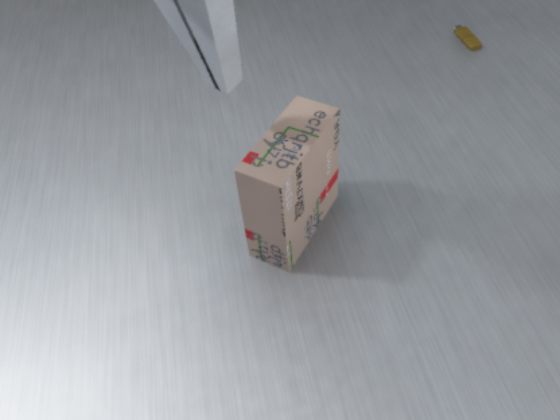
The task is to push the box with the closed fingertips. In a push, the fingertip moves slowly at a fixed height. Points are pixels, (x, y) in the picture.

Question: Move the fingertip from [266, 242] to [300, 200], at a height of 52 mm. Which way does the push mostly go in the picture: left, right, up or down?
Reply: up

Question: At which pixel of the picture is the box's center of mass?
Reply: [292, 184]

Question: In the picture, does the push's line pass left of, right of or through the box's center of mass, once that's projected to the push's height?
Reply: Right of it

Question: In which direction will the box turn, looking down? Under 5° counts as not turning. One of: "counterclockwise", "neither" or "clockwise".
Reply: counterclockwise
